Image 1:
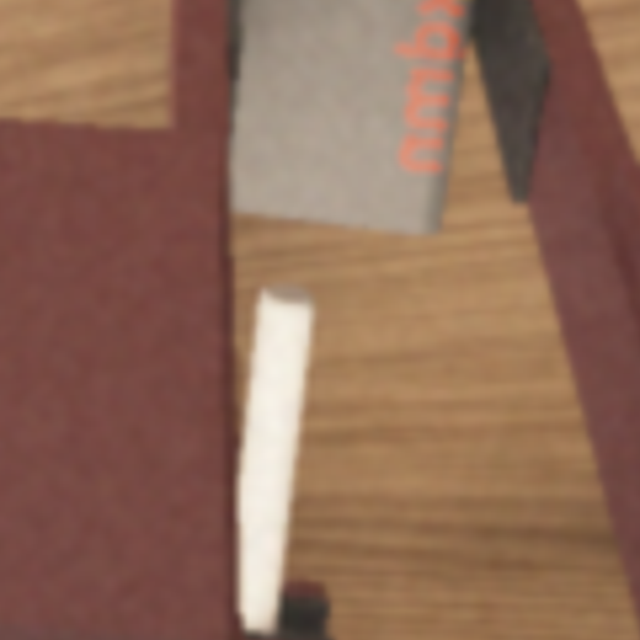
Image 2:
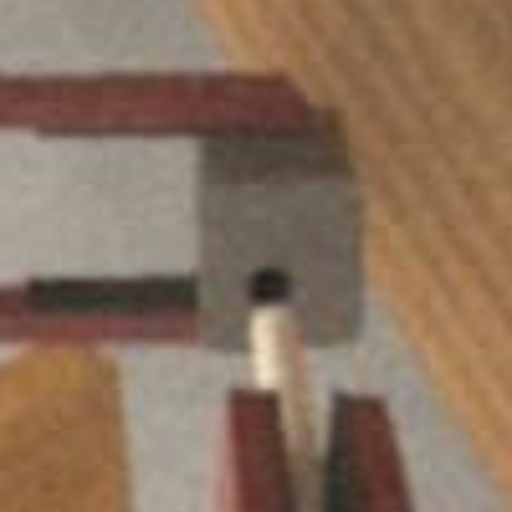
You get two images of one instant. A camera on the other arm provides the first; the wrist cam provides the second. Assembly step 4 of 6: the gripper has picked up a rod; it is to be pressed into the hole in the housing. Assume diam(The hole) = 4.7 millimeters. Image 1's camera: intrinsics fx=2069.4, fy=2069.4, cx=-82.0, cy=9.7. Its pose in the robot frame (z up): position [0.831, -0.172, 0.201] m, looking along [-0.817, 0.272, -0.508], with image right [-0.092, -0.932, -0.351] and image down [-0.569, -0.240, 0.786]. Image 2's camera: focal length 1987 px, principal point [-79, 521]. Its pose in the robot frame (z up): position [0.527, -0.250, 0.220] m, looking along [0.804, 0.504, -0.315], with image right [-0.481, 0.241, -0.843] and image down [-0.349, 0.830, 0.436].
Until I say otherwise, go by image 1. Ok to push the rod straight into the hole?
Yes. It's lined up and straight, so slide it straight in.

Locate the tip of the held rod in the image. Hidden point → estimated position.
[287, 294]

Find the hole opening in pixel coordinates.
[300, 182]

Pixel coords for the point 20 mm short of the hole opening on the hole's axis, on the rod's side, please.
[276, 394]

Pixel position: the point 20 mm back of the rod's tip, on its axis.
[264, 498]

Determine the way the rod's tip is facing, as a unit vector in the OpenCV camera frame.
[0.04, -0.93, -0.36]

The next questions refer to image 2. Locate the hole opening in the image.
[269, 288]

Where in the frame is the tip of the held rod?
[275, 325]

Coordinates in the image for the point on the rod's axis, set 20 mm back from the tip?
[287, 408]

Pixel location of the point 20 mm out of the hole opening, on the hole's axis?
[280, 363]

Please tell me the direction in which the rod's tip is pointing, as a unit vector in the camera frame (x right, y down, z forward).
[0.10, -0.46, 0.88]

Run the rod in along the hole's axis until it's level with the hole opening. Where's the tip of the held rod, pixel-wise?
[269, 288]

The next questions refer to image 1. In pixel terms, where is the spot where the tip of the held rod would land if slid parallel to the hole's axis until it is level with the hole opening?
[300, 182]
